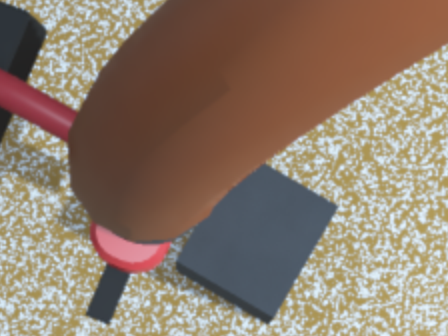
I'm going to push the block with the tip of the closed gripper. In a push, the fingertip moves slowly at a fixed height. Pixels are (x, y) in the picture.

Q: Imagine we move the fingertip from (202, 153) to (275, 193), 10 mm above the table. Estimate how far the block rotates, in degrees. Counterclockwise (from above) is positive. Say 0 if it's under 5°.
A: -33
